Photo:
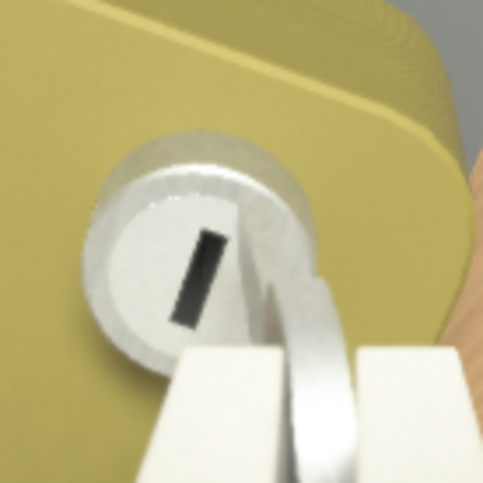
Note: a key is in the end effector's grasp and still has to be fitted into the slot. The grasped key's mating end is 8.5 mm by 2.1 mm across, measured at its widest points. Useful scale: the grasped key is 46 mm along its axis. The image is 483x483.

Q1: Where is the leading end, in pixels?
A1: (250, 241)
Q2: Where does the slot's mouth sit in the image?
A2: (198, 279)
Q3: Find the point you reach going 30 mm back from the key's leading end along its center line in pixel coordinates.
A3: (296, 412)
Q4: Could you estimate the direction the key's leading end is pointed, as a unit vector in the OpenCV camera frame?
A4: [-0.14, -0.51, 0.85]
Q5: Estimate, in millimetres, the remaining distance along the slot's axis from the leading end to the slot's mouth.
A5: 8.2 mm
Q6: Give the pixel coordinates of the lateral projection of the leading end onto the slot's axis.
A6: (193, 323)
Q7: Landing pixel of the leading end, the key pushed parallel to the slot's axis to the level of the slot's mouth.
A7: (253, 200)
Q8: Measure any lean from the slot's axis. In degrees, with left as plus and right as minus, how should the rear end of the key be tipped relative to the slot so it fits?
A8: +7°
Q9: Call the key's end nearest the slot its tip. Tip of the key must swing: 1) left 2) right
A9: 2
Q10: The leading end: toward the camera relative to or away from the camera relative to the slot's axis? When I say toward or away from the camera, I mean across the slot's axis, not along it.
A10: Toward
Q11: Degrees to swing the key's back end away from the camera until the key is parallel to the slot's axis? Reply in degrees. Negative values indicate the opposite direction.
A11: 3
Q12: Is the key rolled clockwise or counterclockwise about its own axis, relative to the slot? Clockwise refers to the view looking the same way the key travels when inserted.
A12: Counterclockwise
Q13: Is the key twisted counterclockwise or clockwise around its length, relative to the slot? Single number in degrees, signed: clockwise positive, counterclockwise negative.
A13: -21
